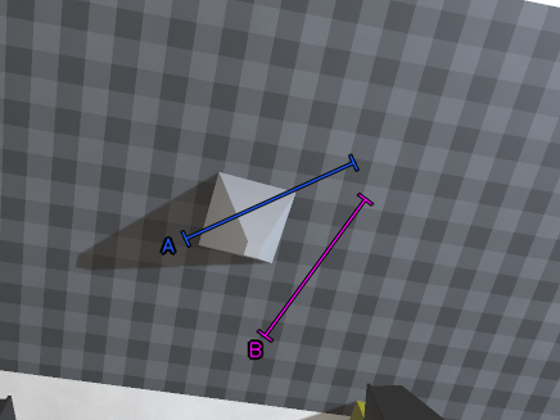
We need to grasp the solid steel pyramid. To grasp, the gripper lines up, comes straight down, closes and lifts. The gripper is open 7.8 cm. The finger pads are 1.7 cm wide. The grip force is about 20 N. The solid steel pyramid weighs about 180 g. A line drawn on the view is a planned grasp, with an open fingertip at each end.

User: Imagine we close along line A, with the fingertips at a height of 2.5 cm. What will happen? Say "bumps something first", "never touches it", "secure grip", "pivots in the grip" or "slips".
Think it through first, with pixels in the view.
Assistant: Open fingertips: [185, 238] and [353, 162]
Way in: clear.
The fingers overlap it by 1.6 cm from their tips.
They meet a corner or a slope.
That's too steep for friction to hold.
Answer: slips
